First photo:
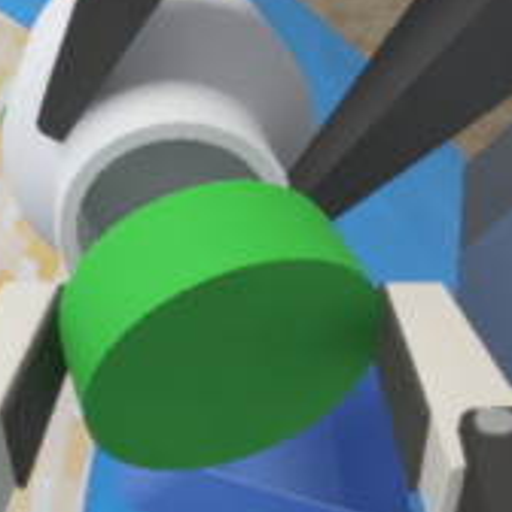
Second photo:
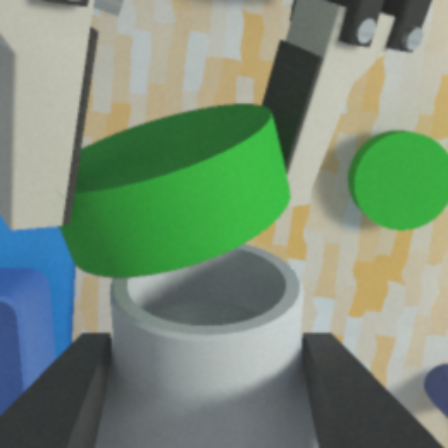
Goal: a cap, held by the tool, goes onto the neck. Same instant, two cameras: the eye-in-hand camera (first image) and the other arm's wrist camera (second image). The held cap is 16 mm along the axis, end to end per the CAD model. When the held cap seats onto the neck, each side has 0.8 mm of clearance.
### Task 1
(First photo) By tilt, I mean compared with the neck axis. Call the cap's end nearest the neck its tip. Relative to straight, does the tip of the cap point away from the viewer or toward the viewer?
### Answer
toward
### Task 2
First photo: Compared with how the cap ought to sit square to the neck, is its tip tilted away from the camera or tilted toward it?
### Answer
Toward it
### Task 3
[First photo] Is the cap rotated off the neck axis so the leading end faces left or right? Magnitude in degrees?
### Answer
10 degrees left
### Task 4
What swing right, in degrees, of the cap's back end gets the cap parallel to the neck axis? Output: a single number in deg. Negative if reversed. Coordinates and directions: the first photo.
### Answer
-10
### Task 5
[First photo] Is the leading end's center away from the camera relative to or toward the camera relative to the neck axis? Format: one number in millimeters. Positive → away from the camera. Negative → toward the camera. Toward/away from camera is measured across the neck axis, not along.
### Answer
+5.6
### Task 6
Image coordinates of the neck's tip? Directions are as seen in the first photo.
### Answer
[175, 229]
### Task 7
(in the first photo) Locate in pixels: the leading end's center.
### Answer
[203, 298]
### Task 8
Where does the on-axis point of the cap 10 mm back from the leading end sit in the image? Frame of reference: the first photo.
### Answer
[225, 346]
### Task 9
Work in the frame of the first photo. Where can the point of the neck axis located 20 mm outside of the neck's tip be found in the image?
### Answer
[189, 301]
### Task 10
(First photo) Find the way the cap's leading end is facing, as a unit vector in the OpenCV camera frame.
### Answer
[-0.37, -0.65, 0.67]
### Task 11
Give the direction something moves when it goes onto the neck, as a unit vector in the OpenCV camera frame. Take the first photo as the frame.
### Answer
[-0.17, -0.53, 0.83]
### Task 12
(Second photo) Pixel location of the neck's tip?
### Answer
[206, 280]
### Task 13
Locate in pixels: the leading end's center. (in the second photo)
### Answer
[180, 219]
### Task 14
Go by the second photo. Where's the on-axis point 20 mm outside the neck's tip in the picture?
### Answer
[206, 190]
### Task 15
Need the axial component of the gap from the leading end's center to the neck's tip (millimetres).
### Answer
12.5
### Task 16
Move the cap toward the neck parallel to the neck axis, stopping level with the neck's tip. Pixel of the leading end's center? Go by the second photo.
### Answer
[181, 274]
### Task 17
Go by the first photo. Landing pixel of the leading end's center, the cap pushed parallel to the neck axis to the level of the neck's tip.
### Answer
[193, 254]
